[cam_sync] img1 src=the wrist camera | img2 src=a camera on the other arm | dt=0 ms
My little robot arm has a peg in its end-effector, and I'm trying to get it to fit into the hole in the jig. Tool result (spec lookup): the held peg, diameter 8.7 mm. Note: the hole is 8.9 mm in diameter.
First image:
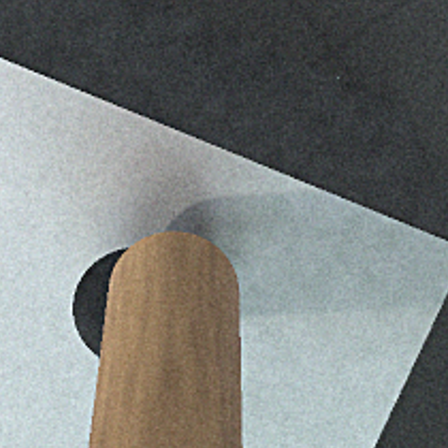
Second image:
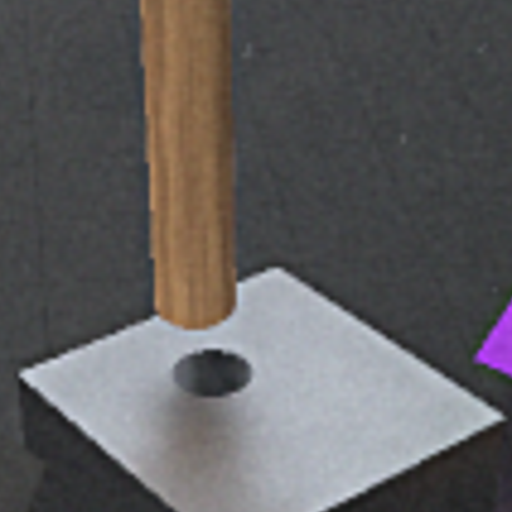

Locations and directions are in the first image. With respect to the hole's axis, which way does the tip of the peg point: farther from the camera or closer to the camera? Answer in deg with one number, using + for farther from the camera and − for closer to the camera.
-1

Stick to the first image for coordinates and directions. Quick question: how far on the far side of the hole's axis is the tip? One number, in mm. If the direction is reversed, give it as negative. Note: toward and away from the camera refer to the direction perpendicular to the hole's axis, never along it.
-3.3

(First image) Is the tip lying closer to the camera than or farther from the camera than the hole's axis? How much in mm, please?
closer, 3.3 mm

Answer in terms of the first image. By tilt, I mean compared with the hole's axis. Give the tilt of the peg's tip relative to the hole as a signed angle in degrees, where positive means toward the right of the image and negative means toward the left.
+3°

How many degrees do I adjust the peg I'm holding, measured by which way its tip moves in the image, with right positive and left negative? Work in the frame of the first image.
-3°
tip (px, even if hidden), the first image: [174, 288]
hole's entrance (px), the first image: [136, 308]
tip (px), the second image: [196, 311]
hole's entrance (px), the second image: [212, 372]
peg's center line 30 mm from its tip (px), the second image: [188, 67]
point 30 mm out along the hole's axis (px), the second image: [208, 128]
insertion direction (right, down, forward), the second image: [-0.01, 0.84, 0.54]
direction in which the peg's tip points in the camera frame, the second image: [0.00, 0.82, 0.58]
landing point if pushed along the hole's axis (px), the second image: [196, 353]
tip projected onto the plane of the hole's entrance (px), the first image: [172, 261]

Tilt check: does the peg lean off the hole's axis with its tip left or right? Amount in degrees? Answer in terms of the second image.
right, 1°

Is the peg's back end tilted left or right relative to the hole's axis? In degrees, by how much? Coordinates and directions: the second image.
left, 1°

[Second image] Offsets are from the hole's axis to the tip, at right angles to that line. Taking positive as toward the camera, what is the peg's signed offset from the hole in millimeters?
-3.8 mm

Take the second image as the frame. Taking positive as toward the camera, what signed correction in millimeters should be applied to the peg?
+3.8 mm
